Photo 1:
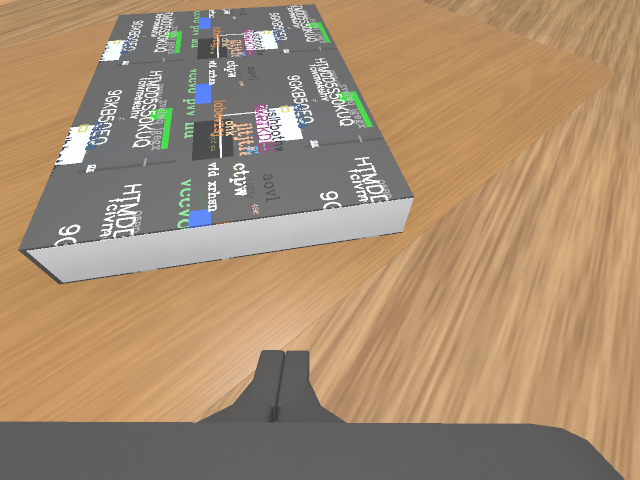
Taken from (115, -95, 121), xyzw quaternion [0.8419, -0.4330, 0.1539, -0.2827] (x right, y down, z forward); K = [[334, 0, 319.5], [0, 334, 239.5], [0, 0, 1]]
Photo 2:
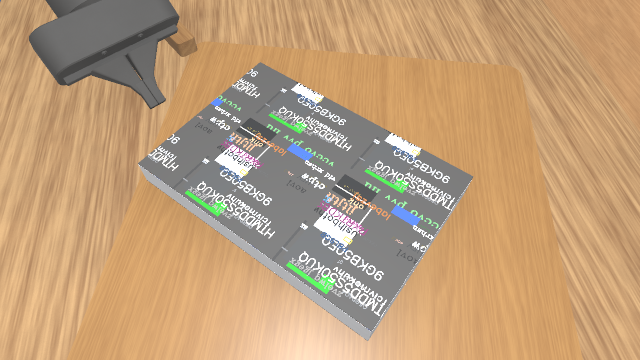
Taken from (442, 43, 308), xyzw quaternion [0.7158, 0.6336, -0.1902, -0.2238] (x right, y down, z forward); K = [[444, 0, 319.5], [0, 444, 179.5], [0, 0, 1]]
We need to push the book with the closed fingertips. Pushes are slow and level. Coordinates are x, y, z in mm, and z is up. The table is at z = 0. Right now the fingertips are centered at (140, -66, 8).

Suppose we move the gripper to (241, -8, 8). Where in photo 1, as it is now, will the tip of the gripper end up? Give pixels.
(319, 144)

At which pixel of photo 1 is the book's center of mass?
(228, 99)

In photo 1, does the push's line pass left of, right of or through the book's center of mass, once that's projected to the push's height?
Right of it

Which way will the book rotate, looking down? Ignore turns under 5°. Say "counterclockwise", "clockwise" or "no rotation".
counterclockwise

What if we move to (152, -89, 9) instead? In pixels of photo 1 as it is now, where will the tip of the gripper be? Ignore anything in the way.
(364, 369)

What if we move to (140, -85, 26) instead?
(336, 376)

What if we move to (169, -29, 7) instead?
(260, 251)

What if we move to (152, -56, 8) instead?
(285, 316)

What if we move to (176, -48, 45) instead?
(305, 194)
